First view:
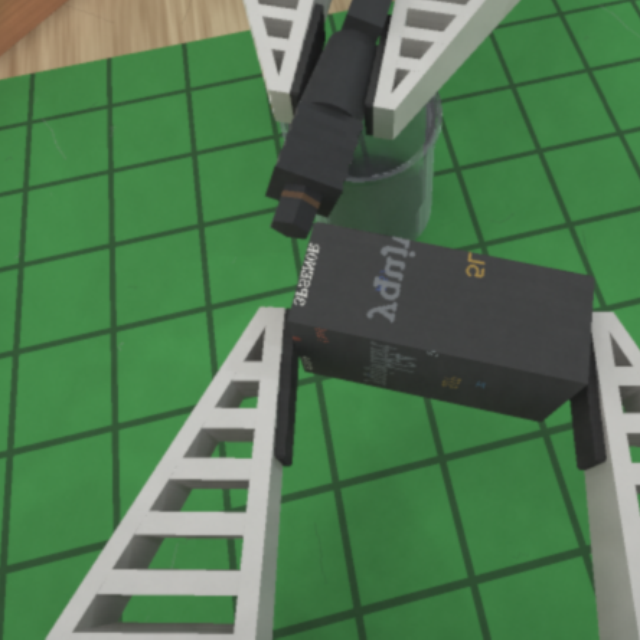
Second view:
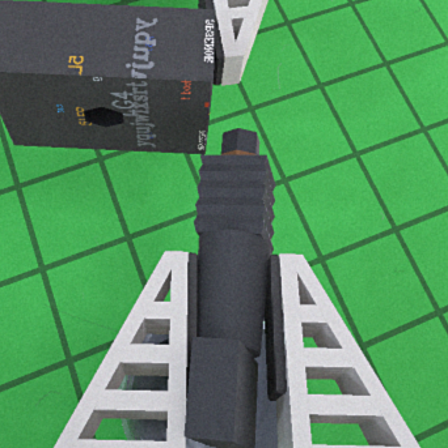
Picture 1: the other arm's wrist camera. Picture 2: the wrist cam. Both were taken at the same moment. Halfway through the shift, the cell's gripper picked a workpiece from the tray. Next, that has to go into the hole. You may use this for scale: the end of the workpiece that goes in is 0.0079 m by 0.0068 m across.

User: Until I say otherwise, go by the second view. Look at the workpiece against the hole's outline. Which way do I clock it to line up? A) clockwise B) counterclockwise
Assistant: A
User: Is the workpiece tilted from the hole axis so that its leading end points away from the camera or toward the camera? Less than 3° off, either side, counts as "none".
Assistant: none
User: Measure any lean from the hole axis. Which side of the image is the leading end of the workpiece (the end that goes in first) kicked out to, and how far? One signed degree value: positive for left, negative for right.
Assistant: -3°
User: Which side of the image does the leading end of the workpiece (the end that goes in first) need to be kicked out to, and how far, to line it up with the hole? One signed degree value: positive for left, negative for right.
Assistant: 3°
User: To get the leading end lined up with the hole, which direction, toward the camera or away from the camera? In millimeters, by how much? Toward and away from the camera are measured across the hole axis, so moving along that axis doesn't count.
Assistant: 1.9 mm away
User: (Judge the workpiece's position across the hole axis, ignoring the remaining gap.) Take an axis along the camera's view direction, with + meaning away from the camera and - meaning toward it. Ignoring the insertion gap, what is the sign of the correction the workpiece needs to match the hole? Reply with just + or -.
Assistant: +
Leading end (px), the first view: (289, 230)
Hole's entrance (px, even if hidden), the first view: (442, 282)
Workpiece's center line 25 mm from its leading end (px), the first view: (330, 112)
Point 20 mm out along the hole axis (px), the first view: (460, 179)
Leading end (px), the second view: (241, 136)
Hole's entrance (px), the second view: (103, 117)
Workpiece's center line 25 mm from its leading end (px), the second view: (233, 261)
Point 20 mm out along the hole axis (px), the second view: (92, 211)
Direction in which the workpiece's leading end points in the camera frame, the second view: [0.10, -0.85, 0.52]
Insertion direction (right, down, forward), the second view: [0.05, -0.85, 0.52]
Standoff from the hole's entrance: 3.4 mm
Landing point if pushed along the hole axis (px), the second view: (241, 121)
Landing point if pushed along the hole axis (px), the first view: (284, 248)
